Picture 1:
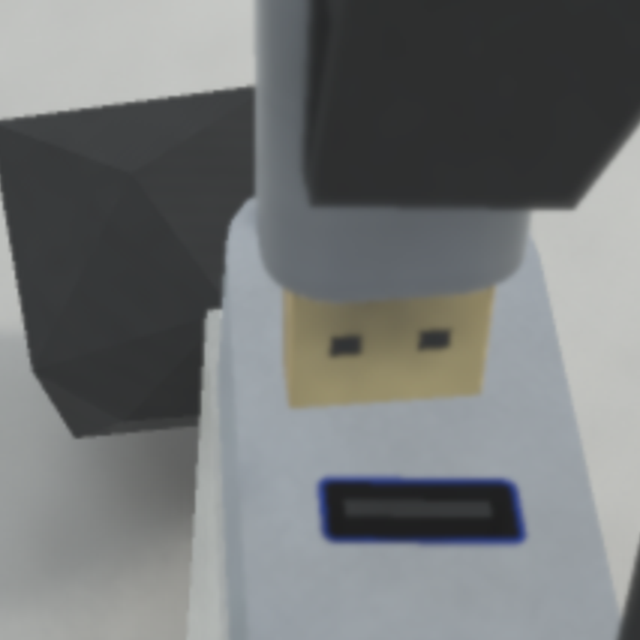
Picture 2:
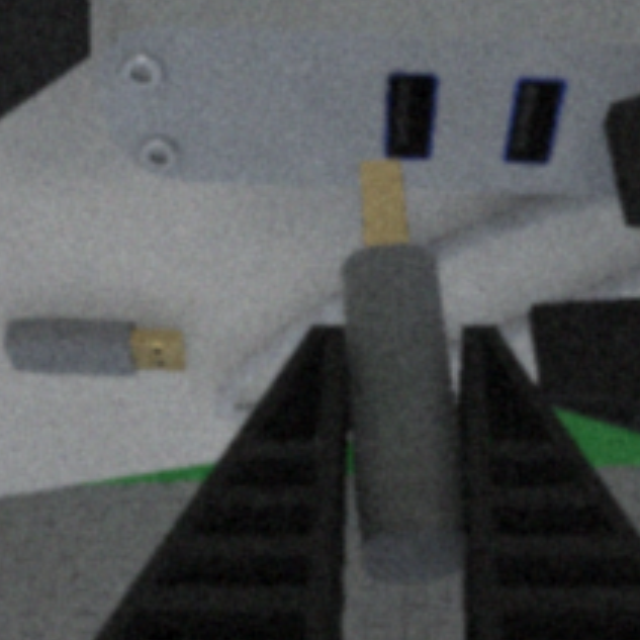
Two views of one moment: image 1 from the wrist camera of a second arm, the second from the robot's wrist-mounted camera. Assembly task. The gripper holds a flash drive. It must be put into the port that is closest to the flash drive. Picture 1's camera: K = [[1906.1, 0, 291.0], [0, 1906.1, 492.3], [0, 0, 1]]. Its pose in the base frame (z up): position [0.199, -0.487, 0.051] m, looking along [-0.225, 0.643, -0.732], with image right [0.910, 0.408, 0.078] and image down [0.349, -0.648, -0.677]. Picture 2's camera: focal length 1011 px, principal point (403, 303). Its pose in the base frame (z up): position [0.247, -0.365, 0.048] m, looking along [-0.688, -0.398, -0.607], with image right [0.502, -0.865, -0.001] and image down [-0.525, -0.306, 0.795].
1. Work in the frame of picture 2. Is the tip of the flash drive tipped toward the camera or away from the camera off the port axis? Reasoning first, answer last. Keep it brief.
If it were straight, the flash drive would be seen about 46° from end-on
It's seen about 51° from end-on
Its rear end leans 51 - 46 = 5° away from the camera, so its tip points toward the camera
So: toward

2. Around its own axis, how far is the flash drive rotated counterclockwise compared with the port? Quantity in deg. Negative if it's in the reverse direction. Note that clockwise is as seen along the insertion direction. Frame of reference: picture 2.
3

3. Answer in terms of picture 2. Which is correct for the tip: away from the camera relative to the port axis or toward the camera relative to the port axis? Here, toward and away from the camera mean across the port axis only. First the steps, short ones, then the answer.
Picture 2: tip at (380, 194), port at (410, 118)
Picture 1: tip at (381, 377), port at (421, 510)
Let g be the gap along the axis, d the offset away from picture 2's camera, and s the offset to the right in picture 2
s ≈ -3.3 mm
In picture 2 it looks 8.3 mm out along the axis: 0.67 g + 0.74 d + 0.02 s = 8.3
In picture 1 it looks -4.0 mm across the axis (right is positive): -0.96 d + 0.27 s = -4.0
Solving: g = 8.9 mm, d = 3.2 mm
So: away

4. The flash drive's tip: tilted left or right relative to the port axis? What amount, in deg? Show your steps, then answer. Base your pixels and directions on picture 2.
Tip at (380, 194)
30 mm back along its center line: (403, 440)
If it were straight, that would be at (376, 428)
The difference has a component of 27.5 px right
At about 10.62 px/mm, that's 27.5 / 10.62 = 2.6 mm
Its rear end leans asin(2.6 / 30) = 5° that way, so its tip points left
So: 5 degrees left

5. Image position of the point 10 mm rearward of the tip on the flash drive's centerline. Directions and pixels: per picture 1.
(388, 264)

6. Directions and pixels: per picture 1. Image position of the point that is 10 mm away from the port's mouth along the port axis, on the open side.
(442, 400)

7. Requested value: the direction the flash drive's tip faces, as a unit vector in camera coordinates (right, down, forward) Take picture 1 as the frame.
[-0.01, 0.61, 0.79]

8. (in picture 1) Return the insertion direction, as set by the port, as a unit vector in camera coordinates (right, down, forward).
[-0.08, 0.68, 0.73]

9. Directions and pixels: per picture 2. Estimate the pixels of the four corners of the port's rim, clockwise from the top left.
(390, 74), (435, 76), (428, 158), (386, 156)

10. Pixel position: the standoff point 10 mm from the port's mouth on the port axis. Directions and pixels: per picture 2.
(410, 181)

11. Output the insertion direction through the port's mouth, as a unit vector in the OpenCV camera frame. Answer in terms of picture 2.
[0.00, -0.79, 0.61]

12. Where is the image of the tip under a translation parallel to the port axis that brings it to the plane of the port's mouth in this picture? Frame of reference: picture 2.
(382, 138)

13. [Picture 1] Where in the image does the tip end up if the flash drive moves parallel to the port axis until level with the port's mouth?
(365, 474)

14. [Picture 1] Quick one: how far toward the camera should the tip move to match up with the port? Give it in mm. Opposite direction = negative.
2.3

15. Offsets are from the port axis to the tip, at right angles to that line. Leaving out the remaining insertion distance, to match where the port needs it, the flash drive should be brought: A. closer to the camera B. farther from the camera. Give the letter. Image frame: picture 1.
A
